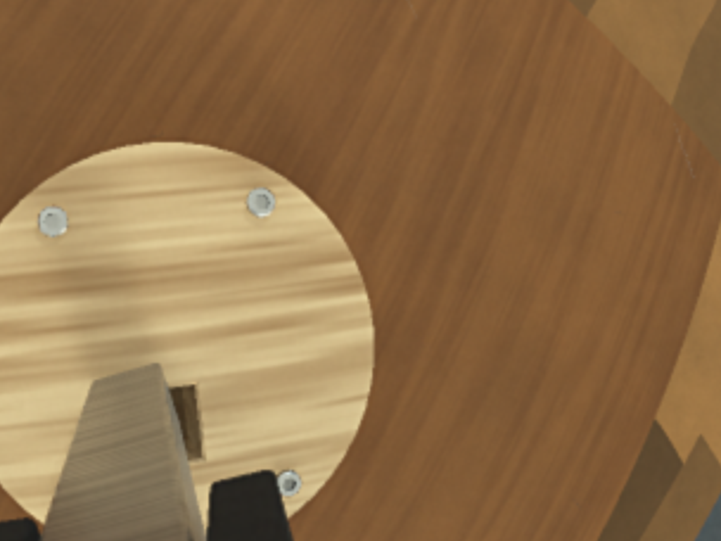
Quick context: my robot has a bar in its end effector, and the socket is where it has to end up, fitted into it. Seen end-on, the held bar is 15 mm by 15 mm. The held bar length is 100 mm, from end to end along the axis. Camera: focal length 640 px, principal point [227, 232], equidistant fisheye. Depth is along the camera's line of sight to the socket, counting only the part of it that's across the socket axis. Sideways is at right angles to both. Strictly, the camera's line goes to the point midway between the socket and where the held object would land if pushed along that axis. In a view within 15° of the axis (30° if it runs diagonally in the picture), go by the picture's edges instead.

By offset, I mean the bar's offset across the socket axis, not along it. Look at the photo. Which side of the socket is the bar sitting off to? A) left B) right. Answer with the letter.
A

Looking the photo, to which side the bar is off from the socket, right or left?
Left

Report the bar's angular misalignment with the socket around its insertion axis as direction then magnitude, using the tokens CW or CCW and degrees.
CCW 10

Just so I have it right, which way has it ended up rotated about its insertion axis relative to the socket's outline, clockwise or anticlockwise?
Anticlockwise

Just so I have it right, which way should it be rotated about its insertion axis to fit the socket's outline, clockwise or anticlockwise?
Clockwise

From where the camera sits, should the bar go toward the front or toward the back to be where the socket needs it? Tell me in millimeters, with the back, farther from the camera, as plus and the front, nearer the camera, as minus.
+7.9 mm

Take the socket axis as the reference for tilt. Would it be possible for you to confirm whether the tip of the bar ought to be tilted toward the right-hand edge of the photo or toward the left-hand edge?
It ought to be tilted toward the left-hand edge.

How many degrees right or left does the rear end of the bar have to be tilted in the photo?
6° right.

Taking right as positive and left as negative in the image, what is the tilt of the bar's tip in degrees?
6°
